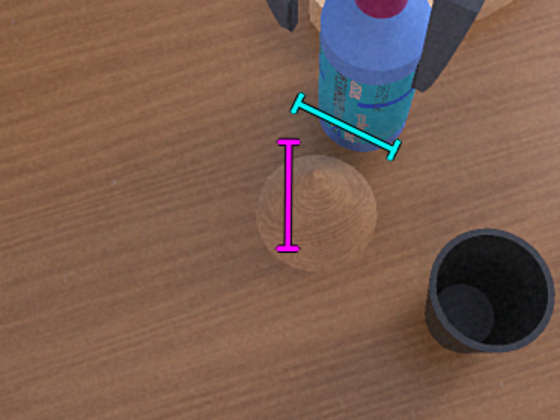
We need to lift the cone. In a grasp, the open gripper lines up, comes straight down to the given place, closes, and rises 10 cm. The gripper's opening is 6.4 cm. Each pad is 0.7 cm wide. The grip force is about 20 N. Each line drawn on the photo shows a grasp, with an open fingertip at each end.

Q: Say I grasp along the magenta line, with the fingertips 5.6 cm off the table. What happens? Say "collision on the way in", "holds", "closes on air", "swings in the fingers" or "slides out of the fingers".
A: closes on air
